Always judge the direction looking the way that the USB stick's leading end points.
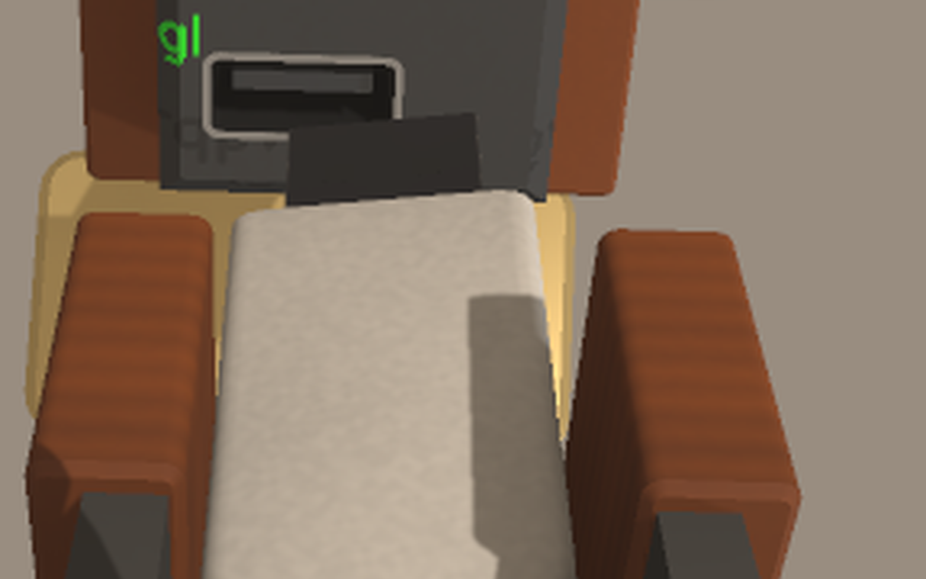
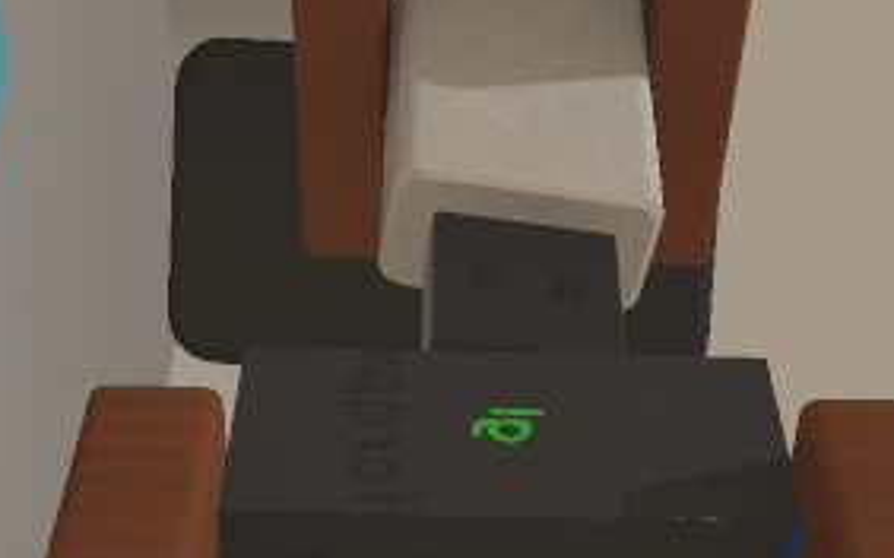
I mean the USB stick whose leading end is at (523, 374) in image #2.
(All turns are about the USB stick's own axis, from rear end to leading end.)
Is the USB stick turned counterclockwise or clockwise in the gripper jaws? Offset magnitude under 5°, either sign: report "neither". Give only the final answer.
counterclockwise
